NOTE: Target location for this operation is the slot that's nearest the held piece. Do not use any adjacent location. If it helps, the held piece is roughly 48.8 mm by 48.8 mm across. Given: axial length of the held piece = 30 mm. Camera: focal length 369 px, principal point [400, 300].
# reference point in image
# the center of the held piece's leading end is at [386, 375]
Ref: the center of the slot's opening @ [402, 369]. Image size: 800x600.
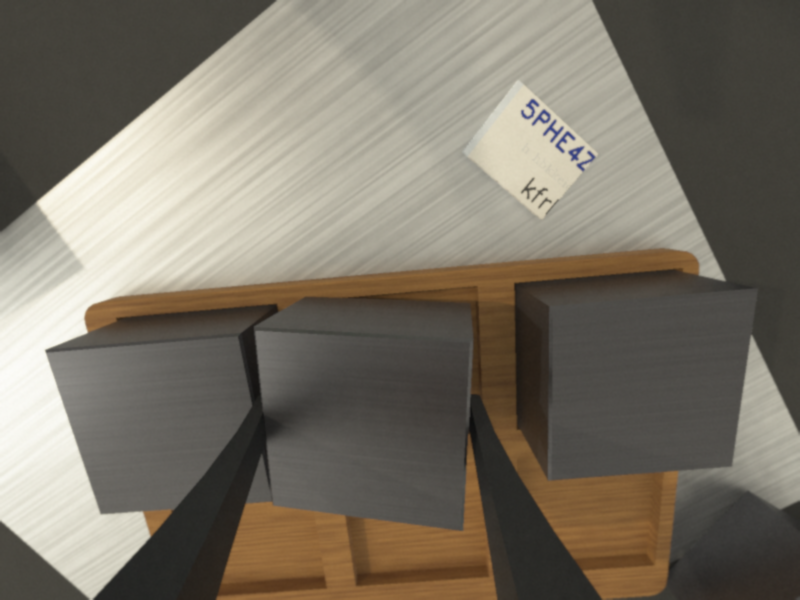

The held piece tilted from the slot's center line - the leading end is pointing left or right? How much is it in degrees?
Right, 9°
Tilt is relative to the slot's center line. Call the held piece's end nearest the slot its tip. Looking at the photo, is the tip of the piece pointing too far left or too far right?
It's pointing too far right.
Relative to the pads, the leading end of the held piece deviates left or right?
Right
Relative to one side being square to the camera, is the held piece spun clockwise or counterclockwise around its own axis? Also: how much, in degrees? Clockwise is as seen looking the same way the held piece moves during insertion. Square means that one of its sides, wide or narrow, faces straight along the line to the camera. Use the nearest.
Counterclockwise, 22°
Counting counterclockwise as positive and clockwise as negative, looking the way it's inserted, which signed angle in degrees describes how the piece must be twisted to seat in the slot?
5°
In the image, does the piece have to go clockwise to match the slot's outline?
No.
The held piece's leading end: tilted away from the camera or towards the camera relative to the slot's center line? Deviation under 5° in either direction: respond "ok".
ok
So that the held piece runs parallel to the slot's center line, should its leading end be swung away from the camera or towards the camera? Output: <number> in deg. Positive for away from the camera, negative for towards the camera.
1
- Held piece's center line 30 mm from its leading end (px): [361, 432]
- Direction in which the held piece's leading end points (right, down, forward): [0.16, -0.25, 0.96]
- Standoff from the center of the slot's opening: 0.0042 m
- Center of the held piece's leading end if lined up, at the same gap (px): [402, 375]
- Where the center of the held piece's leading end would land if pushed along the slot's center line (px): [386, 369]
